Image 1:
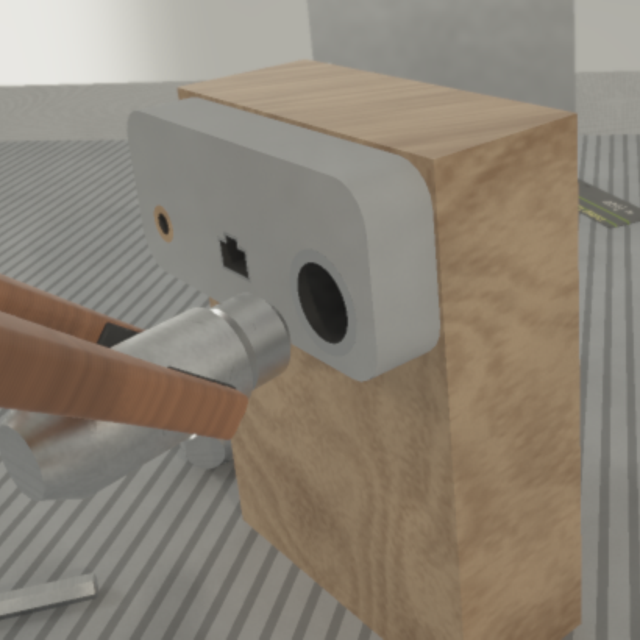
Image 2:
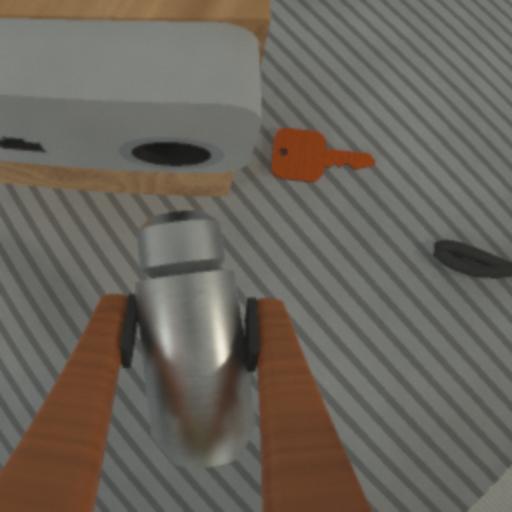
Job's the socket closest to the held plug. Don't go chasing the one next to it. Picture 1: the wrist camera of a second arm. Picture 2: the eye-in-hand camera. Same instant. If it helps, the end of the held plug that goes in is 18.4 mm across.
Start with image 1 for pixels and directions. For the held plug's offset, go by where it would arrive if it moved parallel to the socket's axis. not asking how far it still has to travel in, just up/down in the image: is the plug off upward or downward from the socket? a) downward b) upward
a
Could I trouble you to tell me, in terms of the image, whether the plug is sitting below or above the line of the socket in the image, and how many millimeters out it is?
Below, 0.9 mm
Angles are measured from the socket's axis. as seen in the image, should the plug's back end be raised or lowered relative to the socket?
it should be raised.
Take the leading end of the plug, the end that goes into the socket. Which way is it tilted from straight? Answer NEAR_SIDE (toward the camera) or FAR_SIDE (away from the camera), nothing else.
FAR_SIDE
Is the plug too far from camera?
No
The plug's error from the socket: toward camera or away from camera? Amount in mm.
Toward camera, 1.7 mm.
